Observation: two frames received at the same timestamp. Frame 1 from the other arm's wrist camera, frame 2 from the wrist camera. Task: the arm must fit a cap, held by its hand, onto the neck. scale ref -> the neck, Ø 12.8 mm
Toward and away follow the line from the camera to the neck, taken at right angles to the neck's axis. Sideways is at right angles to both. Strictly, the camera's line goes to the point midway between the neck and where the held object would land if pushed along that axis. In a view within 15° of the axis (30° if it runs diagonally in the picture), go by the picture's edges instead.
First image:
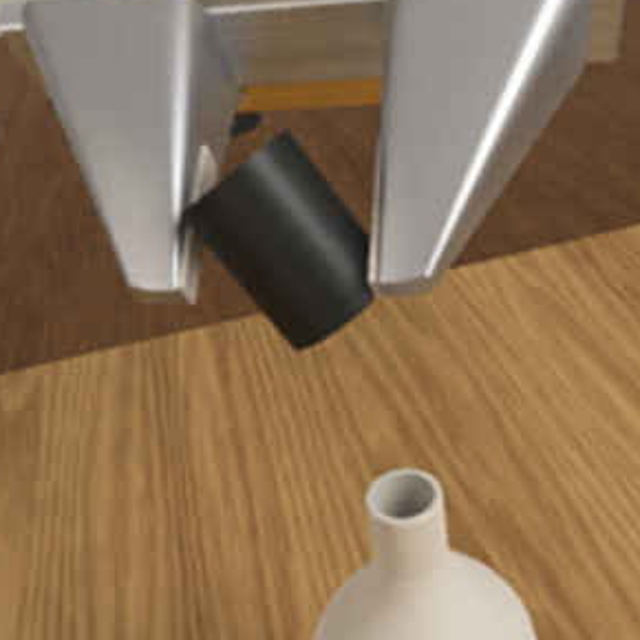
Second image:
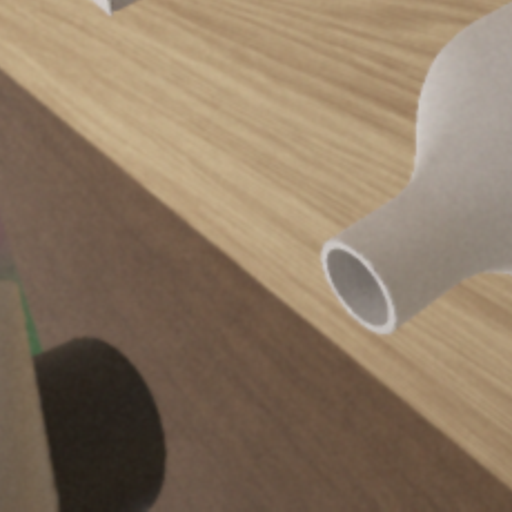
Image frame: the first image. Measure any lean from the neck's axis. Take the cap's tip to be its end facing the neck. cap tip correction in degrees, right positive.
-29.5

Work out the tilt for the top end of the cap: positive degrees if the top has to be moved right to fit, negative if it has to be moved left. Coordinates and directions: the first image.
+29.5°

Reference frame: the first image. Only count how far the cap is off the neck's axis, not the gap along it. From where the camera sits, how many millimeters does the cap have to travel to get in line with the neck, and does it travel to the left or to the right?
4.9 mm, to the right

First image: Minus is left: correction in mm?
4.9 mm

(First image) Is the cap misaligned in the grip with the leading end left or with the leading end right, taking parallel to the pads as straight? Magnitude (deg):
Right, 32.4°

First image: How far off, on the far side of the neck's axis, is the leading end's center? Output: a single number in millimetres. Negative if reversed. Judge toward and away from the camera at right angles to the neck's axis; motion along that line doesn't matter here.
-0.6

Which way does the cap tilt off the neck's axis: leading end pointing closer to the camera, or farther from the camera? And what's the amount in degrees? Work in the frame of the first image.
Closer, 17.1°
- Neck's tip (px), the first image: [403, 495]
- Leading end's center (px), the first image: [344, 309]
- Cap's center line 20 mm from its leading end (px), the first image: [249, 191]
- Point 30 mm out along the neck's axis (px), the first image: [384, 345]
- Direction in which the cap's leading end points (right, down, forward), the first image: [0.60, 0.74, 0.30]
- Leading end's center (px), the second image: [100, 425]
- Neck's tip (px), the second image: [356, 286]
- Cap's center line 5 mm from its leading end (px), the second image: [68, 444]
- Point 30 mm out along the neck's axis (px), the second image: [165, 418]
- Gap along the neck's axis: 37.3 mm
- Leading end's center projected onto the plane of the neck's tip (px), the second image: [353, 257]
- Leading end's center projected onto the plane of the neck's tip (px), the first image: [374, 501]

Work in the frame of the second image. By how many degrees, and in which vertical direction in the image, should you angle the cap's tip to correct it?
1.7° up

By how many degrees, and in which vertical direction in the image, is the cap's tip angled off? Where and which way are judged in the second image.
1.7° down

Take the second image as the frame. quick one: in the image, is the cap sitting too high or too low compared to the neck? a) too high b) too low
a

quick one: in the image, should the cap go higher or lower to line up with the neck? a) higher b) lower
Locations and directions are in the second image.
b
